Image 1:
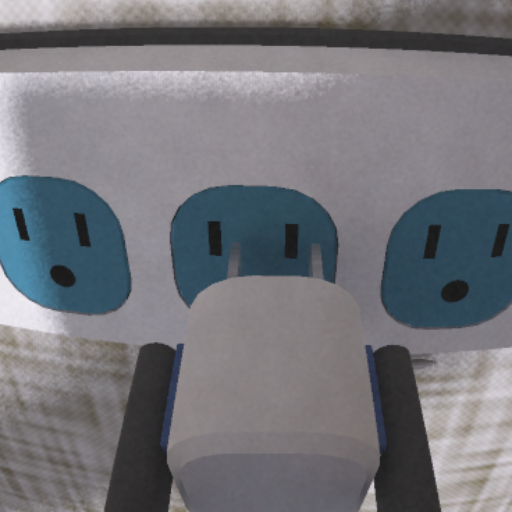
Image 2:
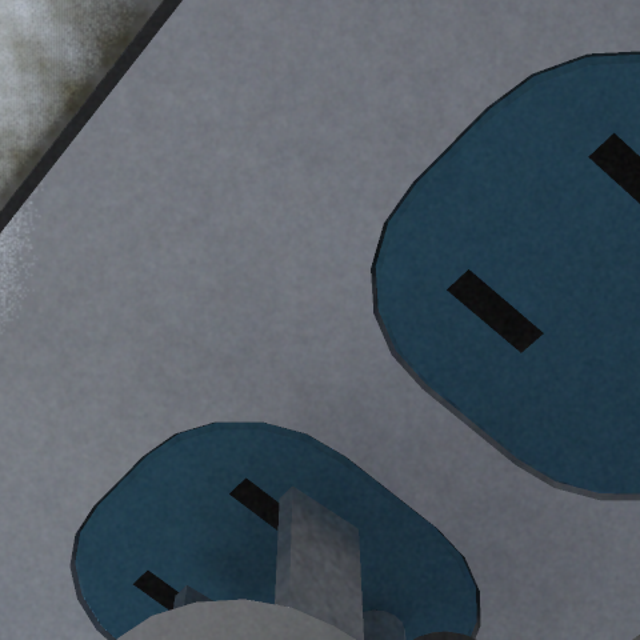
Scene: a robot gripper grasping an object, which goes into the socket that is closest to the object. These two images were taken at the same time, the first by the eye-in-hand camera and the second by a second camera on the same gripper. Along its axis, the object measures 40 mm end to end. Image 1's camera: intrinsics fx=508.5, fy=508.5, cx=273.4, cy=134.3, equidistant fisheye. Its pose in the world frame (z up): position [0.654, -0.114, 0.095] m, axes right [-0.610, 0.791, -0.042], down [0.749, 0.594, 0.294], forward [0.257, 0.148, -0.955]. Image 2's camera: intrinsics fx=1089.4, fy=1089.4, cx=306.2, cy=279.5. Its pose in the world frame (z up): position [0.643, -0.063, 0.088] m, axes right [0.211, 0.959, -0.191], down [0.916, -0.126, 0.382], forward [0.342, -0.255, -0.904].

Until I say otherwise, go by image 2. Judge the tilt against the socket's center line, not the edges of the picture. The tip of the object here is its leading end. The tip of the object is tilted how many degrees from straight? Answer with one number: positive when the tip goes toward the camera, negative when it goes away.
+2°
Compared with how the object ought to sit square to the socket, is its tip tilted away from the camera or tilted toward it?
Toward it
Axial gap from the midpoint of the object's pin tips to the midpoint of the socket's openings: 1.1 mm
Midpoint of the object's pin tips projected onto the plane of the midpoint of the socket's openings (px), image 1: x=275, y=273
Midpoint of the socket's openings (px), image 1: x=253, y=265
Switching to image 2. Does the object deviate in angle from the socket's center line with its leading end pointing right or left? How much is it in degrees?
Left, 7 degrees
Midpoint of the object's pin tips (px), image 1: x=275, y=277
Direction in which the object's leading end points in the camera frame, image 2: [0.01, -0.49, 0.87]
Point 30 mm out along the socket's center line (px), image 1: x=235, y=404
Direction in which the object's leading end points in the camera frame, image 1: [0.01, -0.49, 0.87]
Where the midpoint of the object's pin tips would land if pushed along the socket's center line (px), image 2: x=318, y=581
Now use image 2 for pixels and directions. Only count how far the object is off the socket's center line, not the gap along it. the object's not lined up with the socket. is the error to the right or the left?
to the right
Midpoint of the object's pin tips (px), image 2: x=317, y=591
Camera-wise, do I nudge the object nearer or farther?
farther
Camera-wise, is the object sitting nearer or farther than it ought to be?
nearer
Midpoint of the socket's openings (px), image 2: x=271, y=595
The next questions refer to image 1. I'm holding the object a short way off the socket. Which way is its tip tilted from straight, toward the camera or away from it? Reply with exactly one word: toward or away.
toward
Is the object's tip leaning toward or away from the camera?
It's leaning toward the camera.
